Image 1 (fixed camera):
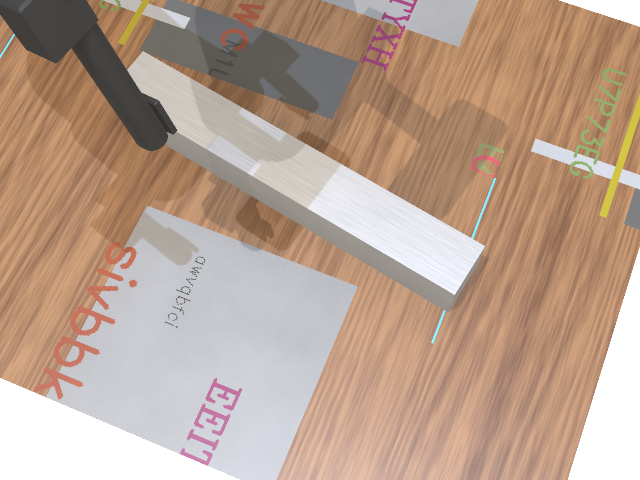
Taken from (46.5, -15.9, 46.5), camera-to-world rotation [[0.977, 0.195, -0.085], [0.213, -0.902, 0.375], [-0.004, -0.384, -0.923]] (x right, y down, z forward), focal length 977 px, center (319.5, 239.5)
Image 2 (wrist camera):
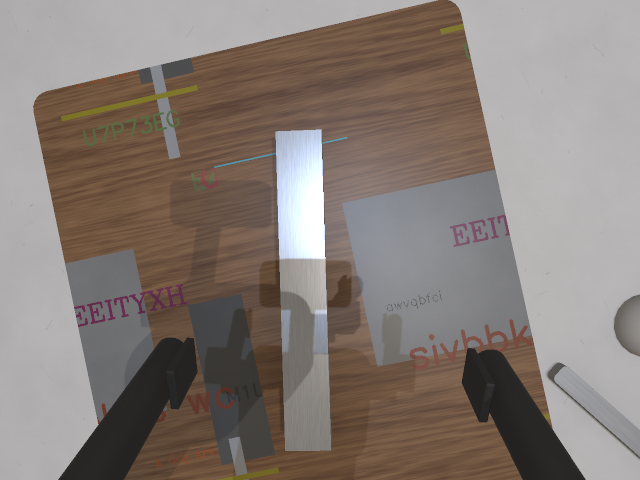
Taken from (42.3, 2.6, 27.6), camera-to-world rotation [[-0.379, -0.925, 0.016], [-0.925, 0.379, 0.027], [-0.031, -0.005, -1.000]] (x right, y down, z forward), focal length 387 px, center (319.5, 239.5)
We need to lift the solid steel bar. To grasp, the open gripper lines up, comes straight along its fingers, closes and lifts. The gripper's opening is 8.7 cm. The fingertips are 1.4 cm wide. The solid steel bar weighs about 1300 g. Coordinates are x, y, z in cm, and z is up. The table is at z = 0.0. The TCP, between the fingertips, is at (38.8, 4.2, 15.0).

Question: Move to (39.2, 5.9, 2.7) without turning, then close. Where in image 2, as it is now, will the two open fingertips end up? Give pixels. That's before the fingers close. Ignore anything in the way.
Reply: (236, 303) and (371, 307)

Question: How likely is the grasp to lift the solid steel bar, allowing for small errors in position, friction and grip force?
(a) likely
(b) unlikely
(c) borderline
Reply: c
